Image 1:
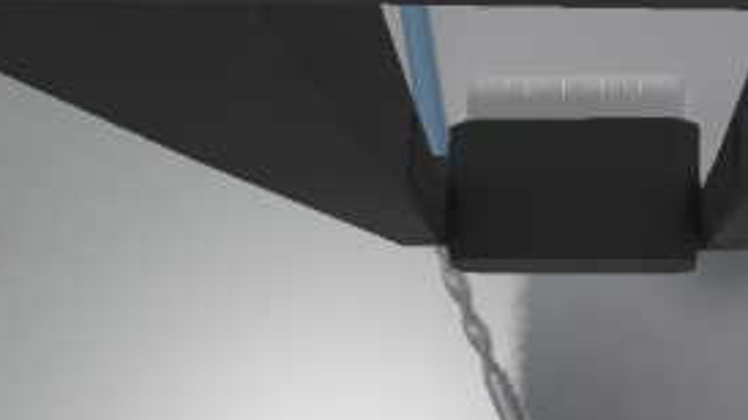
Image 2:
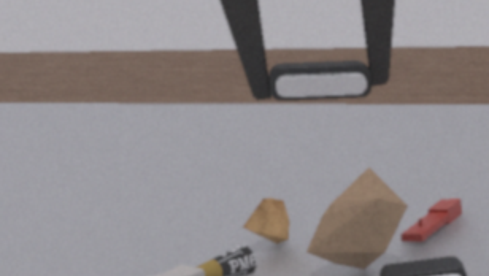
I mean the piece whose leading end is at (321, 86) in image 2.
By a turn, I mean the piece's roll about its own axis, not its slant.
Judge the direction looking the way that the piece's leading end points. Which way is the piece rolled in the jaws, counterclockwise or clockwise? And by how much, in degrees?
Counterclockwise, 5 degrees

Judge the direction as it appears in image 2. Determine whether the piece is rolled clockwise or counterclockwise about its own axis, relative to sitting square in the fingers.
Clockwise

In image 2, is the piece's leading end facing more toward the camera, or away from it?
Toward
